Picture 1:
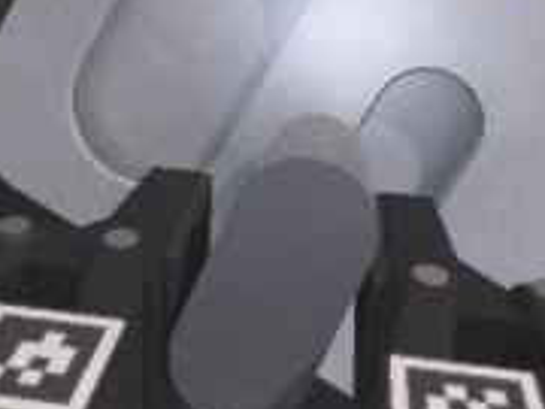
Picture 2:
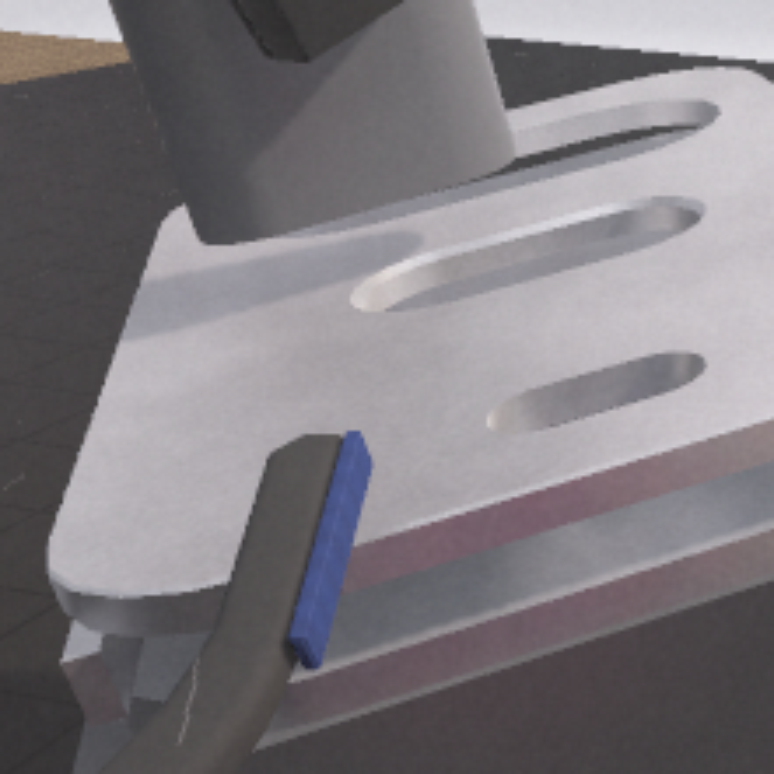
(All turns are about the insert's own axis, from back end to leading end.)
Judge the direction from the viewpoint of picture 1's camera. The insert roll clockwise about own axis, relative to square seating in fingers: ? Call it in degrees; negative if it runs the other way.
20
